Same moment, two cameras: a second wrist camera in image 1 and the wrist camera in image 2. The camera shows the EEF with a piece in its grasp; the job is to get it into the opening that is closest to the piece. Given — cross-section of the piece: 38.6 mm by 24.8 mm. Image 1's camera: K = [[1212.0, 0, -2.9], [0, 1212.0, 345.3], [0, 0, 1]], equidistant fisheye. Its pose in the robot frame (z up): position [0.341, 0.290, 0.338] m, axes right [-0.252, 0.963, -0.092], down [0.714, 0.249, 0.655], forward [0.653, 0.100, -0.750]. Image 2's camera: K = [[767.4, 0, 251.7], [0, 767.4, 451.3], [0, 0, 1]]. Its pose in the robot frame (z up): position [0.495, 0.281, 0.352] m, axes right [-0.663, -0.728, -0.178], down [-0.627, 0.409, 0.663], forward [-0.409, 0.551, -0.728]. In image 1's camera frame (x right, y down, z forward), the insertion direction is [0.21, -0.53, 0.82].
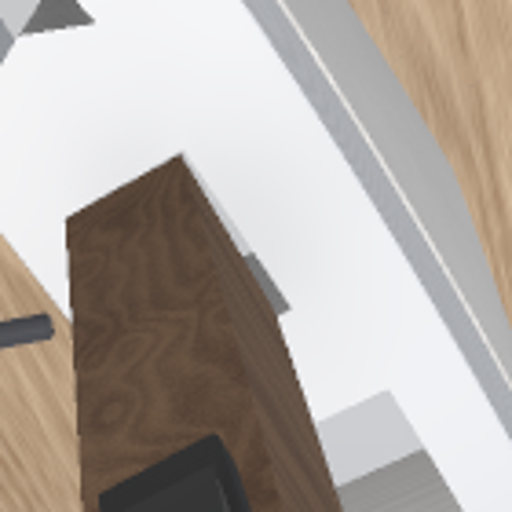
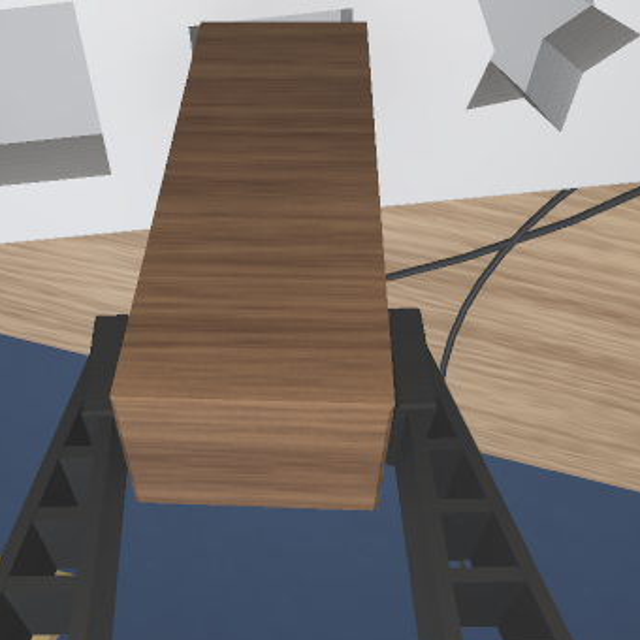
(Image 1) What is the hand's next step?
Swing the piece's back end 10° to the left and 3° further from the camera, pivoting on its tip. Turn it 4° anticlockwise, as seen from its back end. Move the piece 2 mm to the right and 1 mm further from the camera. Then guide it straight in.
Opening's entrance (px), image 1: [183, 261]
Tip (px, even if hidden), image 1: [172, 263]
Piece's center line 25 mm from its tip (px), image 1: [187, 329]
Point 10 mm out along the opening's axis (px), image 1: [179, 286]
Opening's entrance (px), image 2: [274, 74]
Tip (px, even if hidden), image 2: [283, 74]
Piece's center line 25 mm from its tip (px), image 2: [279, 126]
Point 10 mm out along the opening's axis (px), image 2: [275, 86]
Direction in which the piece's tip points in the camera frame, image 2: [0.06, -0.78, 0.62]
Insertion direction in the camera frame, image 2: [-0.01, -0.66, 0.75]
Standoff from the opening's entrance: 4 mm
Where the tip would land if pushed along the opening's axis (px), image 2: [282, 70]
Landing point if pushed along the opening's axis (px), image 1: [174, 255]
